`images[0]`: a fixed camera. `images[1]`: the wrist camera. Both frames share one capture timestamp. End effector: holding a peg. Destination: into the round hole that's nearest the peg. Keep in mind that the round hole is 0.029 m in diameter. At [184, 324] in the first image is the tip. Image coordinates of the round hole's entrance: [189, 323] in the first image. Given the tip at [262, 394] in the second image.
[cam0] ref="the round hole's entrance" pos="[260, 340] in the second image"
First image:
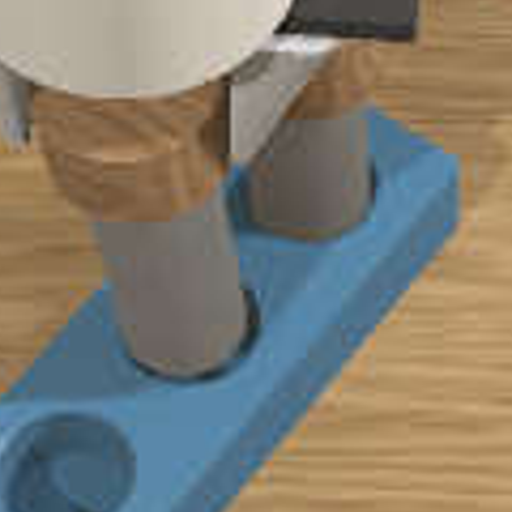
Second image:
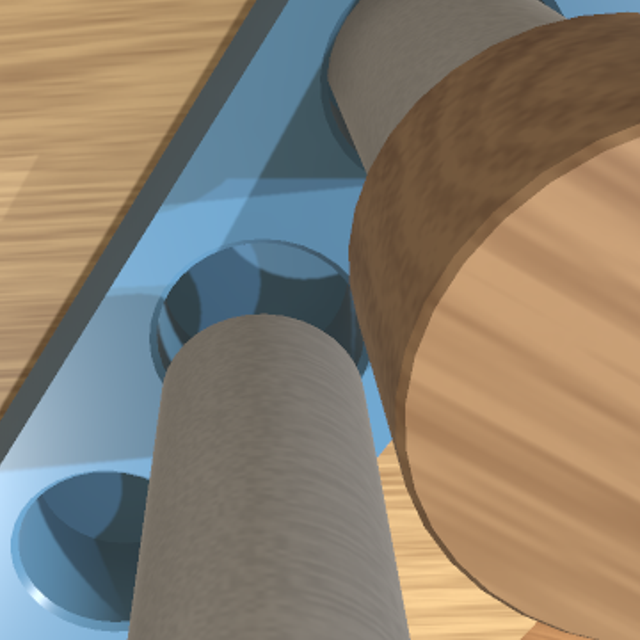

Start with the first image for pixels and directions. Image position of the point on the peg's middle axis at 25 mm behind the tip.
[170, 265]

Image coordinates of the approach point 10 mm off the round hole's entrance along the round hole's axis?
[186, 300]

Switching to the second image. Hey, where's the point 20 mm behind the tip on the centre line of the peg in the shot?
[264, 490]

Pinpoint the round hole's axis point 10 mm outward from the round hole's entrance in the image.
[264, 378]

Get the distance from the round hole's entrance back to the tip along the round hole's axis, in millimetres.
7.0

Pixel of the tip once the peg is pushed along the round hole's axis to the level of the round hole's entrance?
[259, 367]

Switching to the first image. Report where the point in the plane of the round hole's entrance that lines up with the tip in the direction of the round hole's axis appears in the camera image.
[187, 340]

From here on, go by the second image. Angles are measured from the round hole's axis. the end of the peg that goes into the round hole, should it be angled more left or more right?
left

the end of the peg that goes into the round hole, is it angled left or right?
right

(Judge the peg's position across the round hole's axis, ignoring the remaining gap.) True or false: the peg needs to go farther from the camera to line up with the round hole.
False
